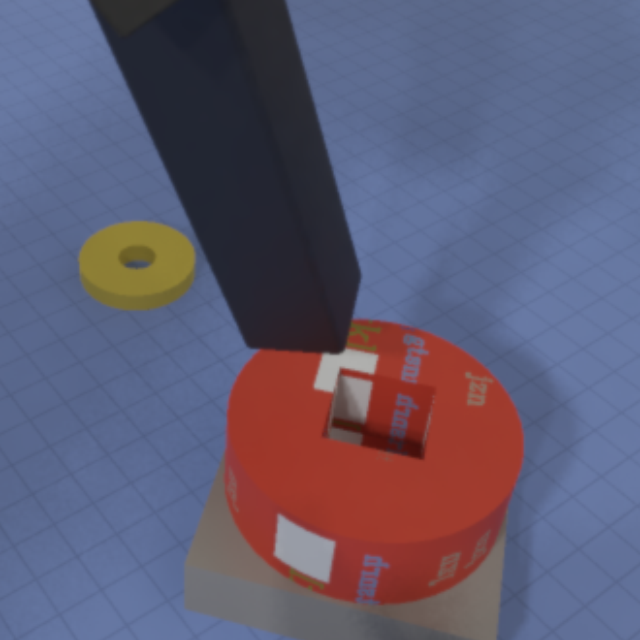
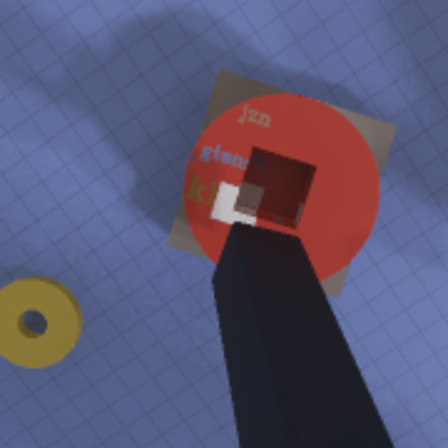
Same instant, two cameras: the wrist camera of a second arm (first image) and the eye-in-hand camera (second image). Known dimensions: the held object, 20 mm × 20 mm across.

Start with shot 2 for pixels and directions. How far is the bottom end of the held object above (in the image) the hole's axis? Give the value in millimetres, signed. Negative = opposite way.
-17.3
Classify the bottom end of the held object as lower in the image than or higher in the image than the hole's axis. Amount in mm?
Lower, 17.3 mm
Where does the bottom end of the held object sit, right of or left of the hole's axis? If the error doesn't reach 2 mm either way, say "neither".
Left
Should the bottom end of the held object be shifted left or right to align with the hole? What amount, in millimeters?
Right, 5.3 mm
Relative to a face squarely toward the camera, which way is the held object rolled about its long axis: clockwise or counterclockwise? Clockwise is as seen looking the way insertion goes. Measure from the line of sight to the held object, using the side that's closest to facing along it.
Clockwise
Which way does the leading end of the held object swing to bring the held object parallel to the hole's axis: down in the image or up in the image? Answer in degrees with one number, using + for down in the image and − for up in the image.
17
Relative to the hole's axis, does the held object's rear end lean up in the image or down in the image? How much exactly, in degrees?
Down, 17°
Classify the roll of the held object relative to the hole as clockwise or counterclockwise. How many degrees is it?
Clockwise, 1°
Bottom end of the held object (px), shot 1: (303, 309)
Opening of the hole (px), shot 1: (380, 411)
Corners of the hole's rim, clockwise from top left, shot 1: (340, 366), (436, 387), (423, 460), (321, 437)
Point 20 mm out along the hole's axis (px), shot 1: (393, 343)
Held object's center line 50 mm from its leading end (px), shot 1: (238, 128)
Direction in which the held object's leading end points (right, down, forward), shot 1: [0.29, 0.58, 0.76]
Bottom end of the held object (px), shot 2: (256, 260)
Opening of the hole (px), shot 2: (274, 188)
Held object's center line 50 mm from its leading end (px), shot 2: (292, 381)
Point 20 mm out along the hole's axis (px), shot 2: (275, 195)
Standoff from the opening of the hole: 24.2 mm
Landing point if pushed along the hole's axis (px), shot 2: (257, 243)
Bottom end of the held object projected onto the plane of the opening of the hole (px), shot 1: (295, 393)
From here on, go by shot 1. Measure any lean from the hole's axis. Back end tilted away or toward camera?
toward
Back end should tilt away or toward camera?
away
